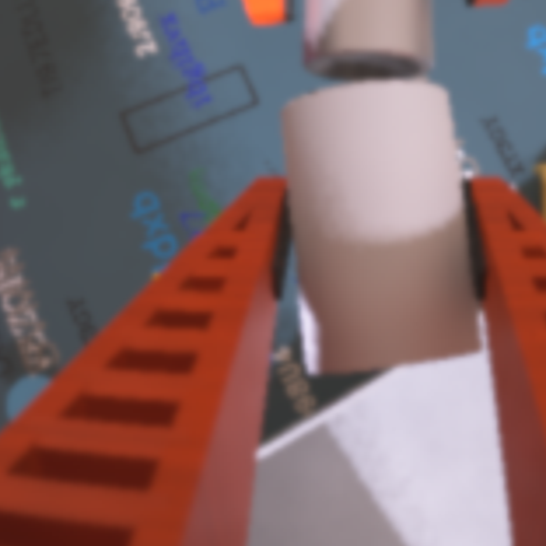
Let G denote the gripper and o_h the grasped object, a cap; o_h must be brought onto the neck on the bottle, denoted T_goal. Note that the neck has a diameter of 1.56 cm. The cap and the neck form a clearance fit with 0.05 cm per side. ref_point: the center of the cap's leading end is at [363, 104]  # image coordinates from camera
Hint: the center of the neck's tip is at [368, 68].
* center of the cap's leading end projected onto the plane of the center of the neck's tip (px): [364, 80]

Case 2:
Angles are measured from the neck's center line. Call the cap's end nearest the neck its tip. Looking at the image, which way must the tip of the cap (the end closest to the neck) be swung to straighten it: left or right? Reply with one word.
right

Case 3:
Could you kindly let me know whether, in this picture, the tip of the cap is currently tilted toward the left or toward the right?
The tip is tilted toward the left.
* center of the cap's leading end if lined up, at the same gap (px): [368, 94]
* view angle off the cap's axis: 75 deg

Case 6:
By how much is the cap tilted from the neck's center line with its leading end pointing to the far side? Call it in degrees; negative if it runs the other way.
3

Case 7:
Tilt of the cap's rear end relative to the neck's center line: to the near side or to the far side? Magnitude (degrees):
3 deg to the near side
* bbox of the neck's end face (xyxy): [302, 51, 433, 83]
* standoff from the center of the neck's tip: 3 mm

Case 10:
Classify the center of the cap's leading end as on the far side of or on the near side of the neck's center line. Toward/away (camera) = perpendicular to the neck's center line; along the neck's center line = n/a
far side
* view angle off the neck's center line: 76 deg
